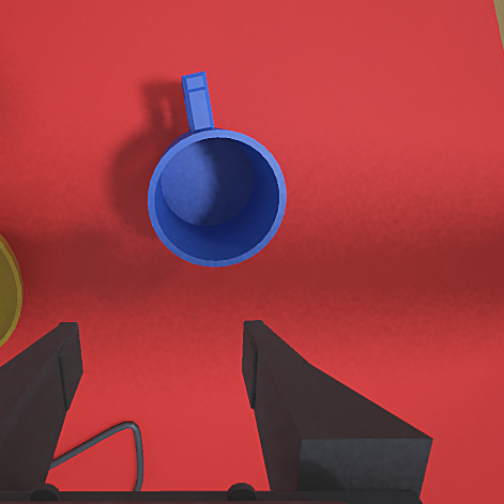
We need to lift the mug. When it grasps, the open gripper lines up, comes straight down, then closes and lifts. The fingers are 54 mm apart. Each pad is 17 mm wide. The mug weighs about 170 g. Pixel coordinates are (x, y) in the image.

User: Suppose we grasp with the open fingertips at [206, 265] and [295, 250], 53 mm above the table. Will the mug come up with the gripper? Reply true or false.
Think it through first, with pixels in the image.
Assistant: Way in: a finger hits the mug at [205, 265].
Answer: false
